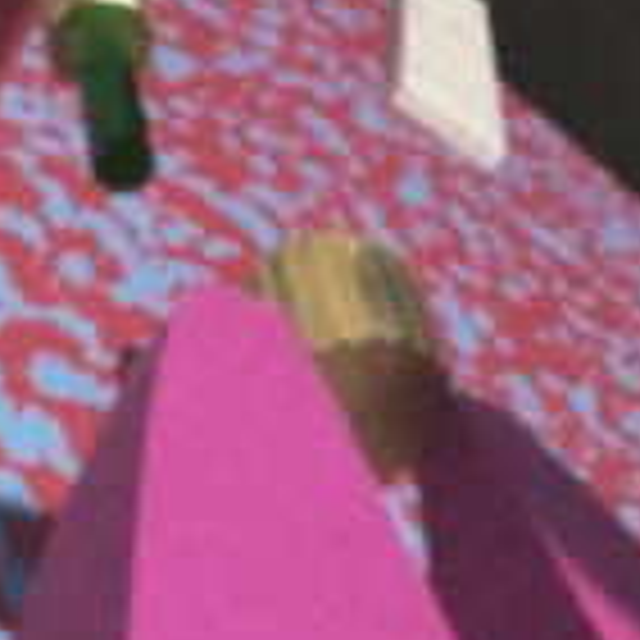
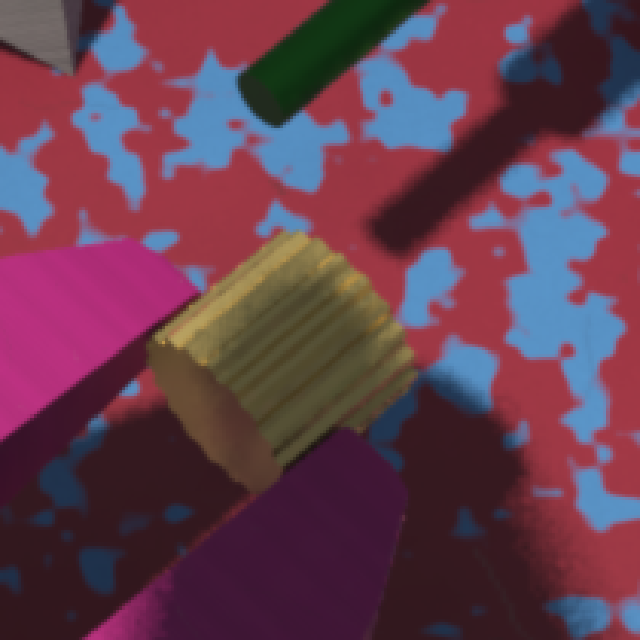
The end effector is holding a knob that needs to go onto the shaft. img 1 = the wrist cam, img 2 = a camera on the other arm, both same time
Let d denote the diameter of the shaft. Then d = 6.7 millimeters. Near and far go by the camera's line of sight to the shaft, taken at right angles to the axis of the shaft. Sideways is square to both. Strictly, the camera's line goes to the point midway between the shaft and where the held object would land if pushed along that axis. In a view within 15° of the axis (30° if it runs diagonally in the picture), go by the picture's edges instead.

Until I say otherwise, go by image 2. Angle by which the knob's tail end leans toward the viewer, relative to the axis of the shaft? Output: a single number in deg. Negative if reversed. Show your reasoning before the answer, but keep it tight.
Leading end at (345, 310)
10 mm back along its center line: (267, 375)
If it were straight, that would be at (269, 376)
The difference has a component of 0.5 px away from the viewer
At about 3.67 px/mm, that's 0.5 / 3.67 = 0.1 mm
Its tail end leans asin(0.1 / 10) = 1° that way, so its leading end points toward the viewer
=> -1

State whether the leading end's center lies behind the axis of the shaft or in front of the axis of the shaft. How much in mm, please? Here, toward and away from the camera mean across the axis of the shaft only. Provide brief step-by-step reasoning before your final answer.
Image 2: leading end at (345, 310), shaft at (260, 100)
Image 1: leading end at (325, 306), shaft at (123, 165)
Let g be the gap along the axis, d the offset away from image 2's camera, and s the offset downward in image 2
s ≈ 20.4 mm
In image 2 it looks 6.5 mm out along the axis: 0.92 g + 0.4 d - 0.02 s = 6.5
In image 1 it looks 17.3 mm across the axis (right is positive): -0.85 d + 0.52 s = 17.3
Solving: g = 10.9 mm, d = -7.9 mm
=> In front, 7.9 mm
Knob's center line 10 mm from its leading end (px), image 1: (343, 370)
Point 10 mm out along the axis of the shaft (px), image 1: (133, 221)
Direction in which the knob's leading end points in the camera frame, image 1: [0.02, -0.61, 0.79]
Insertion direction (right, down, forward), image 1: [-0.01, -0.62, 0.79]
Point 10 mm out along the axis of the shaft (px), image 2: (187, 161)
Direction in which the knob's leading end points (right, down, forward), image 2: [0.76, -0.57, 0.31]
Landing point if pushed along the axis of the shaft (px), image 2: (424, 239)
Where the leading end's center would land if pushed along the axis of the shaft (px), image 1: (304, 243)
